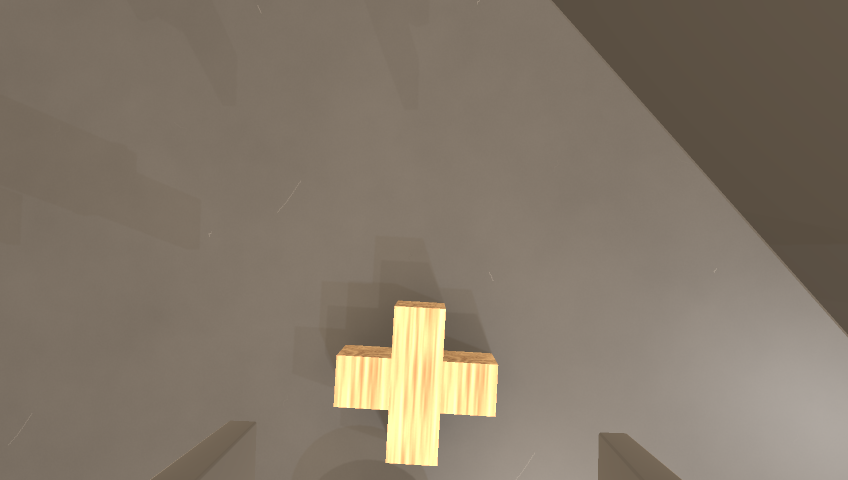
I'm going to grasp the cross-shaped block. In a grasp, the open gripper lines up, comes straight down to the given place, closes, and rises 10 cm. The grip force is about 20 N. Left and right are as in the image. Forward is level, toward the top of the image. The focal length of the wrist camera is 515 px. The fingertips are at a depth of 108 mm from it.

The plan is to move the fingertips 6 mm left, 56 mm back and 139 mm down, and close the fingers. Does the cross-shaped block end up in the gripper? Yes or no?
Yes
